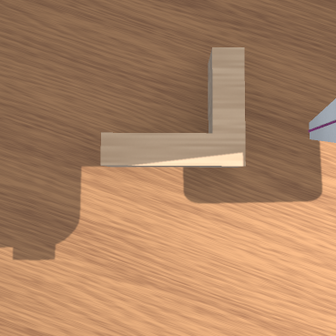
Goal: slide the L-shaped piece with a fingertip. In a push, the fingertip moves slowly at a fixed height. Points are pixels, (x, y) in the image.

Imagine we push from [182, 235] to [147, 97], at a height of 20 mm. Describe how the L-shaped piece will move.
It slides, and turns clockwise by about 40° (seen from above).

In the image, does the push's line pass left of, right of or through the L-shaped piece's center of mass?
Left of it

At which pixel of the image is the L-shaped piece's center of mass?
[193, 129]

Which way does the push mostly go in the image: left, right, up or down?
up
